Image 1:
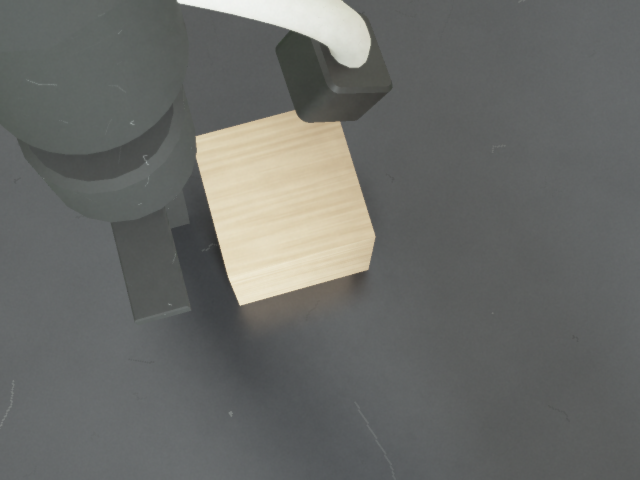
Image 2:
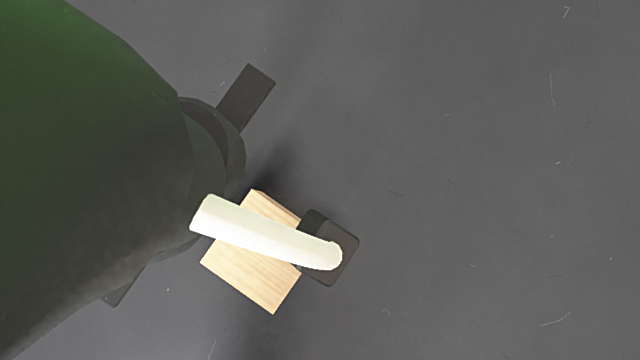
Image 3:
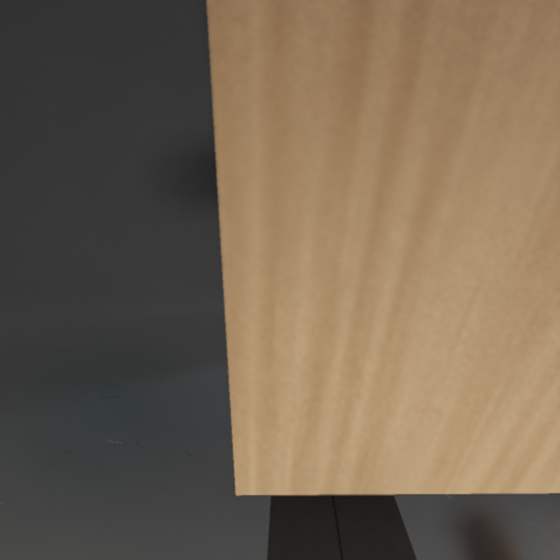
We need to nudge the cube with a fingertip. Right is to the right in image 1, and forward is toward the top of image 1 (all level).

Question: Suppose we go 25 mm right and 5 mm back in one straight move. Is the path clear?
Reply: No
